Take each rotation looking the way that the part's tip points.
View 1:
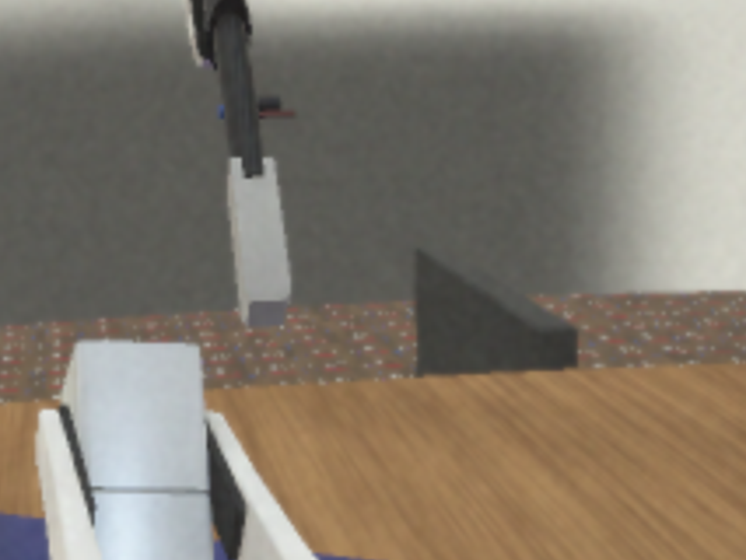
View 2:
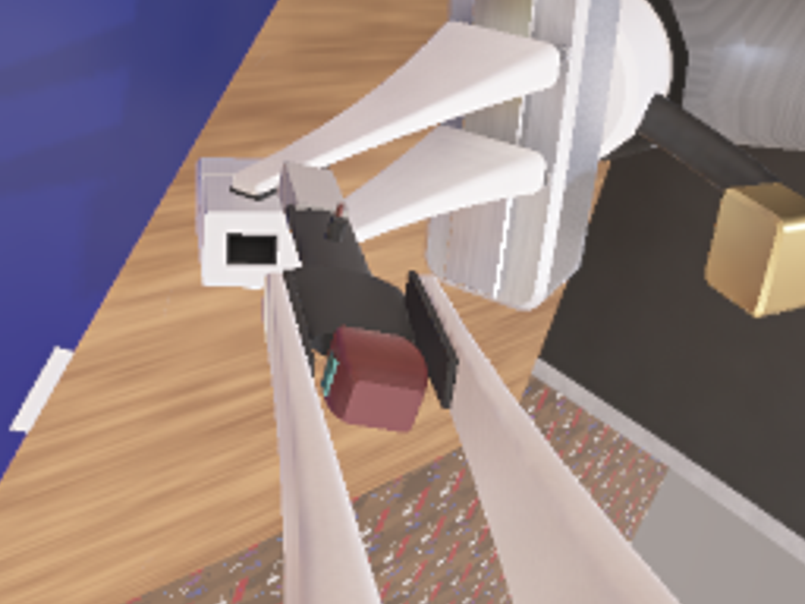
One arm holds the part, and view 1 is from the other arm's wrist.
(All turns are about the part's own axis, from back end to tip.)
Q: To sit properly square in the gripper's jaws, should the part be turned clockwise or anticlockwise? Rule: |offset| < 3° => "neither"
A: anticlockwise
